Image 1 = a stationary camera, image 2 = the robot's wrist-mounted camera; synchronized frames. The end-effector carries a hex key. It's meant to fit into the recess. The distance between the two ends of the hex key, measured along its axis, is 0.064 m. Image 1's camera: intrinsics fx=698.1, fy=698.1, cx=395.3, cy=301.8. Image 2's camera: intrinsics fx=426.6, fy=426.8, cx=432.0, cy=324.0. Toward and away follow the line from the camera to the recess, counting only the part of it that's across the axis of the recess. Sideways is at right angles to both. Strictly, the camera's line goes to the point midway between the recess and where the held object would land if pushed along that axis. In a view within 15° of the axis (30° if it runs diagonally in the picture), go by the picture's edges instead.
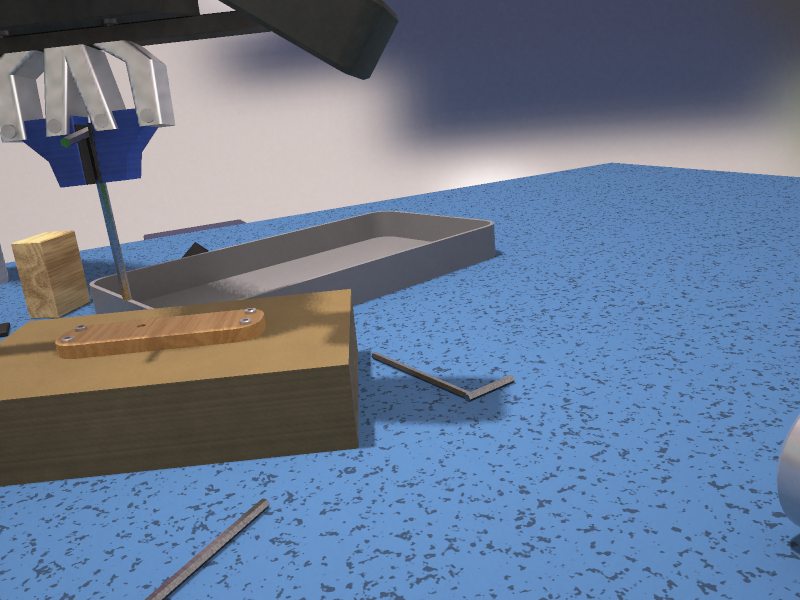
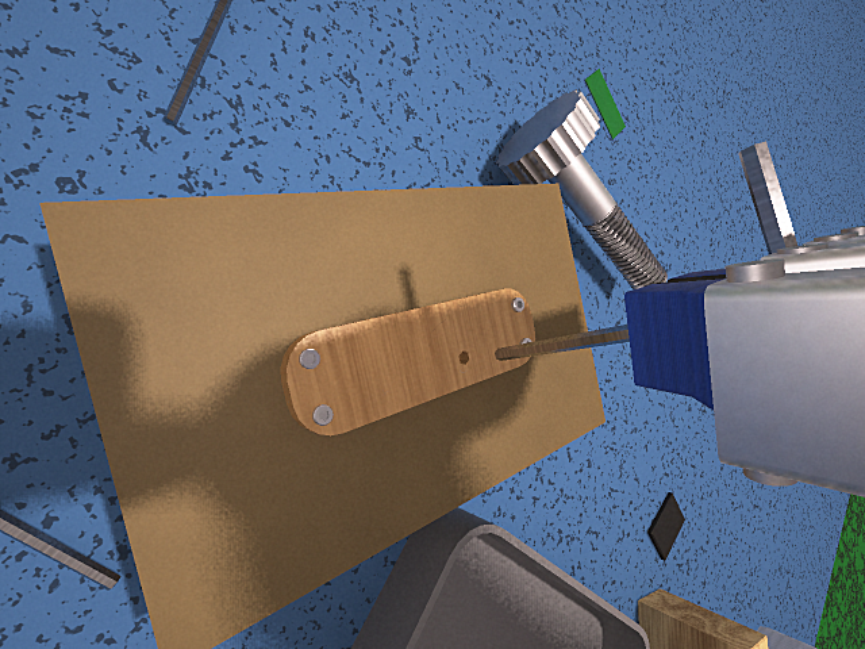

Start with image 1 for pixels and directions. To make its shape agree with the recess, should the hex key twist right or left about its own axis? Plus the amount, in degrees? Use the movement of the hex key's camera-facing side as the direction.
Unclear from this view: probably between 15° left and 13° right. A closer look or another angle would help.
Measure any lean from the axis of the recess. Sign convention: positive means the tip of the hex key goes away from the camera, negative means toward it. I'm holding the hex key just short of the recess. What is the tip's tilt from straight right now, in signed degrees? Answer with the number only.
6
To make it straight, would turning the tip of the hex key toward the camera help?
Yes
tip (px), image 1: (127, 299)
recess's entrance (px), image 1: (140, 325)
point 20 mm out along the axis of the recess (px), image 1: (129, 274)
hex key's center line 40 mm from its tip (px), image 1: (103, 194)
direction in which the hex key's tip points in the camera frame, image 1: [0.06, 0.92, 0.39]
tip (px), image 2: (498, 354)
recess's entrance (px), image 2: (464, 357)
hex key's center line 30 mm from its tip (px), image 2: (597, 338)
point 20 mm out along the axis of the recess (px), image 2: (517, 357)
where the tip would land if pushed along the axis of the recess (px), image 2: (472, 355)
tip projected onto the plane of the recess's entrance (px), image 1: (133, 326)
